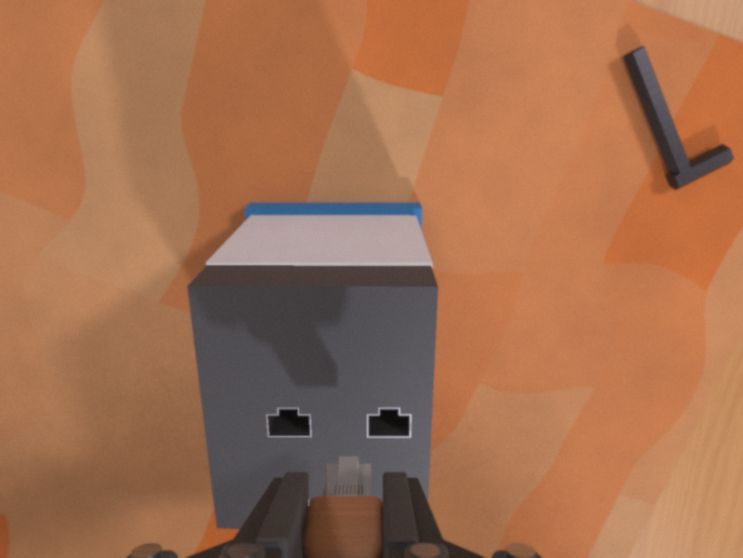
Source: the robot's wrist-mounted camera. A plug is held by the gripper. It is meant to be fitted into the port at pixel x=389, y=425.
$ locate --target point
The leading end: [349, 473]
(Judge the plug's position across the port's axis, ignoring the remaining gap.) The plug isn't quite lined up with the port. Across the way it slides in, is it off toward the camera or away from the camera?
away

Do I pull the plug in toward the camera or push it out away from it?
Pull it in toward the camera, 2.3 mm.

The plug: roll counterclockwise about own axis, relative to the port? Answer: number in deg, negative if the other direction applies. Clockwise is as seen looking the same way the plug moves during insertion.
0.1

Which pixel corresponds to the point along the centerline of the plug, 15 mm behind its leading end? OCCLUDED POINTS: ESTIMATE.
[346, 515]

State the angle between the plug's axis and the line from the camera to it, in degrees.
38.4

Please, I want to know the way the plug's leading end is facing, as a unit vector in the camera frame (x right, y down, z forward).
[0.00, -0.31, 0.95]

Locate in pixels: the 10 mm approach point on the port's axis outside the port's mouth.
[390, 447]

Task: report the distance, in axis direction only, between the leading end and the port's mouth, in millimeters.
17.7

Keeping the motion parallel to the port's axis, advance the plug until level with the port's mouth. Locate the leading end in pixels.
[351, 432]

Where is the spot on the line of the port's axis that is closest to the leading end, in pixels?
[391, 466]
